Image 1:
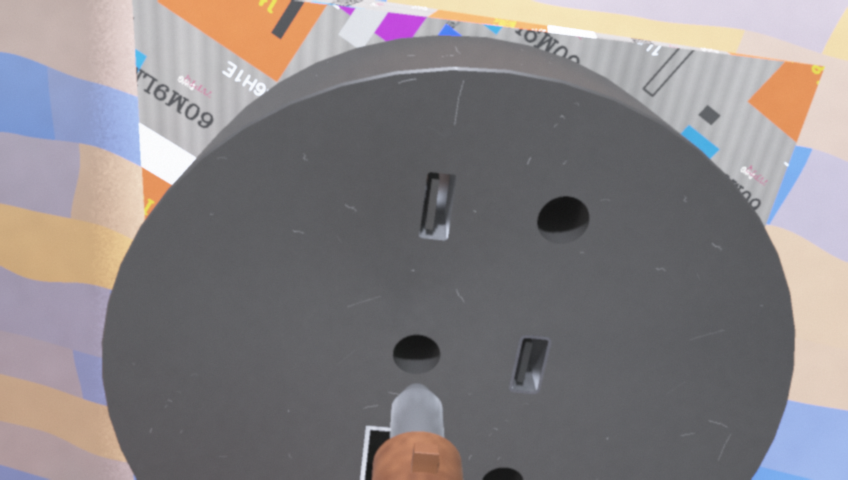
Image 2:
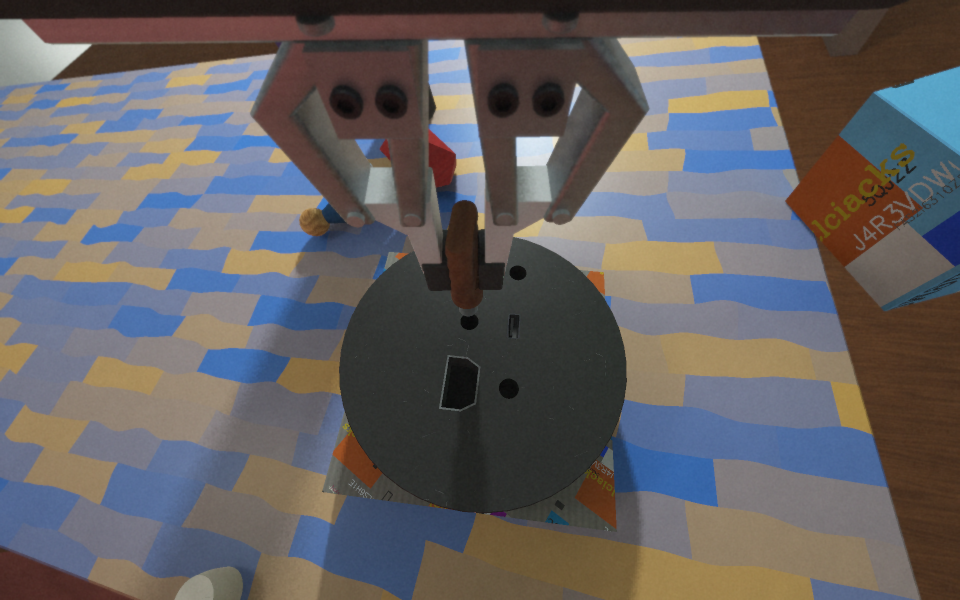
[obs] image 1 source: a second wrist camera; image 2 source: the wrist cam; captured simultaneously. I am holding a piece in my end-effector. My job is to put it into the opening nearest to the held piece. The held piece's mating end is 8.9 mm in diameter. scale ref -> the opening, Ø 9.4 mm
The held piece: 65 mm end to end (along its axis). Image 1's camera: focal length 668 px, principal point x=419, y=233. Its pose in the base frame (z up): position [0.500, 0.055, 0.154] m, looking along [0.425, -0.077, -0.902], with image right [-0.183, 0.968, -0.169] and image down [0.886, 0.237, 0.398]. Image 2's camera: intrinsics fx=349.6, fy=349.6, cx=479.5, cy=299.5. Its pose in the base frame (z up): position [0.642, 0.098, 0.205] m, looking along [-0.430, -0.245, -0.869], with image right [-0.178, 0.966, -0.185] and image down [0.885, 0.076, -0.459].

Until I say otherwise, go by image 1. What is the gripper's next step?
It's lined up and straight, so slide it straight in.
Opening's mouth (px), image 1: x=416, y=354
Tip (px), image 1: x=416, y=393
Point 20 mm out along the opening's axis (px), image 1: x=417, y=424
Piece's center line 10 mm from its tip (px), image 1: x=417, y=432
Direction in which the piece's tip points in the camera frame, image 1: [-0.01, -0.42, 0.91]
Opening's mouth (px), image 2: x=469, y=321
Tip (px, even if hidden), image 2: x=468, y=311
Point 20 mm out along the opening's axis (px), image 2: x=468, y=304
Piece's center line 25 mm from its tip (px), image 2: x=466, y=286
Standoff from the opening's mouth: 11.9 mm
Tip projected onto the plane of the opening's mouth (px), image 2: x=469, y=321
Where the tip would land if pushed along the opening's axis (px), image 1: x=416, y=354
